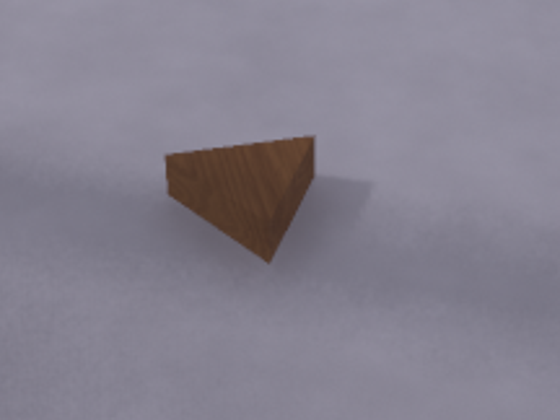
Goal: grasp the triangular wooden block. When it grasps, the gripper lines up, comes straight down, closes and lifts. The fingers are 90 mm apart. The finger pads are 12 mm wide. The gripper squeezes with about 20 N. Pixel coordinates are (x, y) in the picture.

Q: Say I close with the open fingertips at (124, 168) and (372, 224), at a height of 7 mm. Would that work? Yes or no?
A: Yes
